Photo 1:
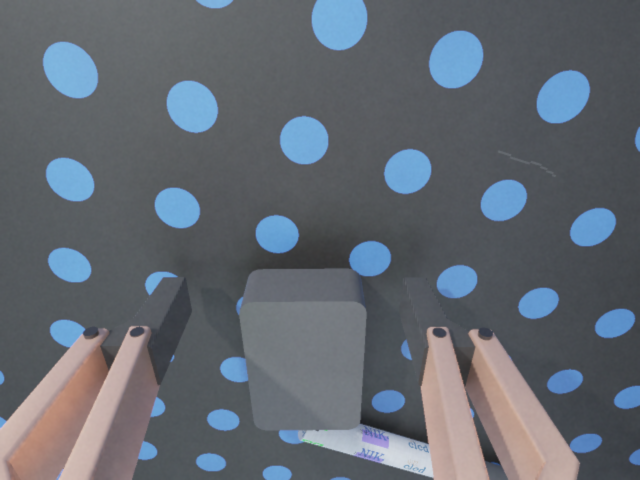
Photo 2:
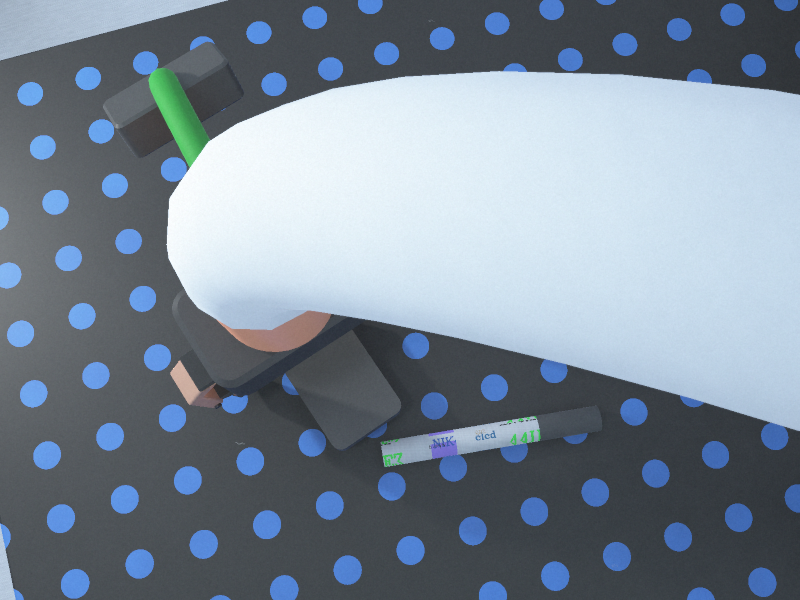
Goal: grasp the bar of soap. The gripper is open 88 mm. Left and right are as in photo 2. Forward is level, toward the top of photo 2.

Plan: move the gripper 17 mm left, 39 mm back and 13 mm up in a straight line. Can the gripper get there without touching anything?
No.
